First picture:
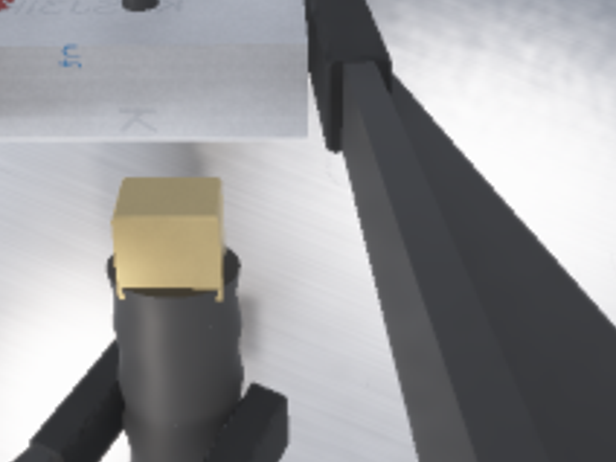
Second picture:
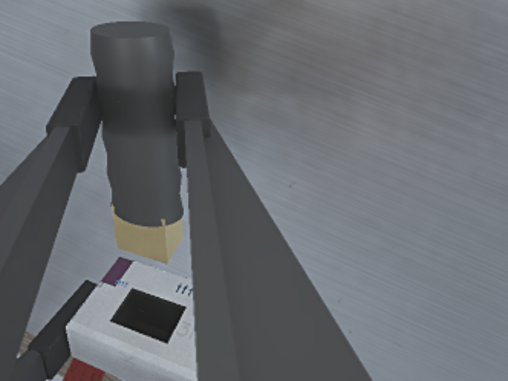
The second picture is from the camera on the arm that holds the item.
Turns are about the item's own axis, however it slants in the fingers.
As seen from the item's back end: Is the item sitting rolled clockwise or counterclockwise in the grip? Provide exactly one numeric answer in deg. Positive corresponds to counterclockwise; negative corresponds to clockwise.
-25

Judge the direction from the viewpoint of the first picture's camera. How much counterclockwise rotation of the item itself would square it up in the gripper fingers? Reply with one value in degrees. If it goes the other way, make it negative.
-25

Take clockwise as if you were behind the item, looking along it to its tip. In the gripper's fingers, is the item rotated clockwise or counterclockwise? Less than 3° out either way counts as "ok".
Clockwise
